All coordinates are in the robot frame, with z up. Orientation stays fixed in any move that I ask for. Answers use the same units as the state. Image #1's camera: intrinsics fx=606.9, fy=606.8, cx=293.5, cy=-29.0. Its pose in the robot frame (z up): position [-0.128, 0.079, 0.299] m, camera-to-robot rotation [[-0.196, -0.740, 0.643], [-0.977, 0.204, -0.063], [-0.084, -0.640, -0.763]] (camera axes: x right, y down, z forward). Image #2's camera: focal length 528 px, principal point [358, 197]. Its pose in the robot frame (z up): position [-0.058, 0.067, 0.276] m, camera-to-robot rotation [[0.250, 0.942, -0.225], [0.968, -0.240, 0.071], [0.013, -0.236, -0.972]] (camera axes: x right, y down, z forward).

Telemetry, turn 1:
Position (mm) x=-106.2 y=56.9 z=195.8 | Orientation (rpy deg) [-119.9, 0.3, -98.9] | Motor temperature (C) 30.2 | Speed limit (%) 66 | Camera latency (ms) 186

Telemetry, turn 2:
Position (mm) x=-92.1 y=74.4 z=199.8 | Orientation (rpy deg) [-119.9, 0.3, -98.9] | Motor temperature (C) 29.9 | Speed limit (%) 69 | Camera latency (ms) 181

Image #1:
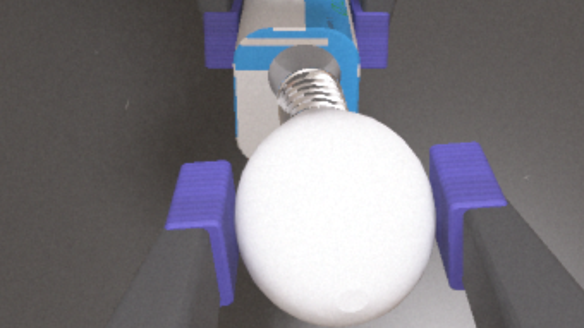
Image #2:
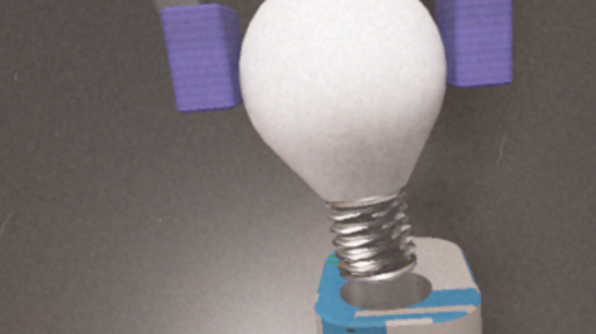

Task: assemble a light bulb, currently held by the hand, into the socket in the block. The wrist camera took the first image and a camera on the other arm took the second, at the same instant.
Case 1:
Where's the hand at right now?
x=-92.1 y=74.4 z=199.8
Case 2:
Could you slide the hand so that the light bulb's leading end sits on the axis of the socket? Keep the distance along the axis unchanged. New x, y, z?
x=-90.7 y=74.9 z=202.1
